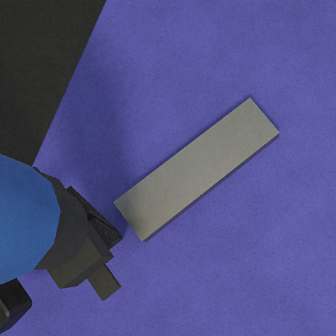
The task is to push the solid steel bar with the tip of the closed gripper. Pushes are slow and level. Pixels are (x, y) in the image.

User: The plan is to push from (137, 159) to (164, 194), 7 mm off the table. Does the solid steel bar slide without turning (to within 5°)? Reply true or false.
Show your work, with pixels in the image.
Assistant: In the image, it goes mostly down.
The center of mass is at (199, 168).
The push's line passes left of the center of mass.
Pushing down, left of the center of mass, turns it counterclockwise.
Answer: false
